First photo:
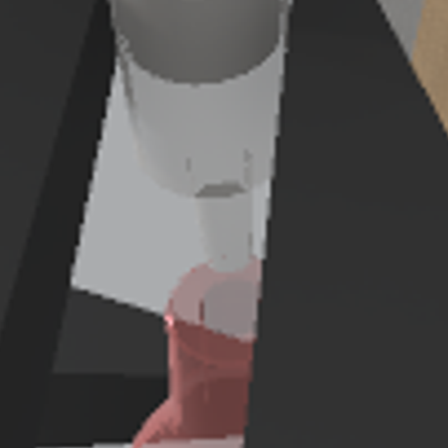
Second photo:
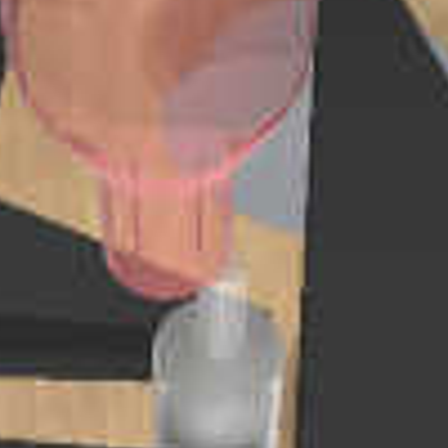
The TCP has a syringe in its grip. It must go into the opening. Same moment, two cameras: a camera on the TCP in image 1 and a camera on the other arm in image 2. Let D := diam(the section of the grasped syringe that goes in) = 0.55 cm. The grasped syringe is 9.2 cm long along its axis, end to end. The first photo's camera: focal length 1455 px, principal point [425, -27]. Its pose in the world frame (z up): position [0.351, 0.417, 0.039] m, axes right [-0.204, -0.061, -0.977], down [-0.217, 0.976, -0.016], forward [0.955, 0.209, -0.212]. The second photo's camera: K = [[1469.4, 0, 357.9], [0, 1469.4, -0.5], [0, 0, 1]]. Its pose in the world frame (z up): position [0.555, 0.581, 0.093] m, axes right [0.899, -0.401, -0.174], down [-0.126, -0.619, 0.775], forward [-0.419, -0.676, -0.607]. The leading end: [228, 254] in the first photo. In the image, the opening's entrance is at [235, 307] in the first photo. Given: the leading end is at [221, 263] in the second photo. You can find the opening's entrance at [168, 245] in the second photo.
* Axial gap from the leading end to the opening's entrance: 0.9 mm
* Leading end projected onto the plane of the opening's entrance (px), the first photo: [228, 260]
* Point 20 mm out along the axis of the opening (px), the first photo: [233, 160]
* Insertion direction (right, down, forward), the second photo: [0.08, -0.66, -0.75]
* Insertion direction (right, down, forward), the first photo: [-0.08, 0.76, 0.65]
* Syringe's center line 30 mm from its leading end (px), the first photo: [202, 19]
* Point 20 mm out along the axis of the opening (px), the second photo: [171, 344]
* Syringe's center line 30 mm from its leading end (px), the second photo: [216, 417]
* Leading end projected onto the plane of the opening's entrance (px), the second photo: [221, 258]
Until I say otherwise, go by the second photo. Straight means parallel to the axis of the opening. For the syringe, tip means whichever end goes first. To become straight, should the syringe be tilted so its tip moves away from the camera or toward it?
It should be tilted so its tip moves toward the camera.
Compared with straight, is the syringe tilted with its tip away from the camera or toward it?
It's tilted with its tip away from the camera.
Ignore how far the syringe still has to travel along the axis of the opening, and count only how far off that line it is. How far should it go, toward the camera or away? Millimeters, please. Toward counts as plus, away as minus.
-1.6 mm
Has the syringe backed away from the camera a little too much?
No
